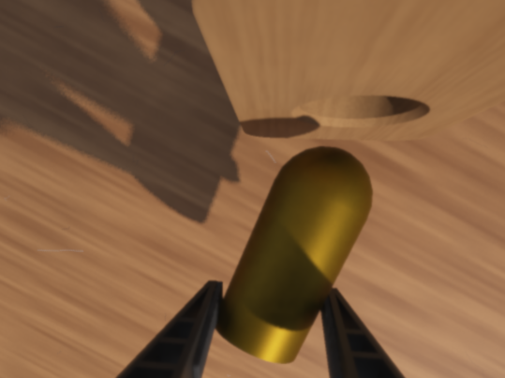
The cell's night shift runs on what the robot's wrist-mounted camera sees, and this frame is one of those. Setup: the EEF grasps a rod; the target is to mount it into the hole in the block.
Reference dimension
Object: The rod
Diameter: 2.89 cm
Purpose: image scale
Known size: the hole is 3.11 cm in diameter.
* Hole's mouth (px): [357, 113]
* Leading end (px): [342, 151]
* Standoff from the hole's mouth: 9.2 mm
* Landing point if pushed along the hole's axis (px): [346, 115]
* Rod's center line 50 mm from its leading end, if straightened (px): [325, 322]
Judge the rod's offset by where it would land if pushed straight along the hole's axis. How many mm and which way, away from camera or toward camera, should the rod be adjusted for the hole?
1.7 mm toward the camera.
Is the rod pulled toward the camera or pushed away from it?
pushed
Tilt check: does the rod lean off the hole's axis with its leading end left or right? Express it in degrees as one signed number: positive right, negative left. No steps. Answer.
21
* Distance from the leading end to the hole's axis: 3.3 mm
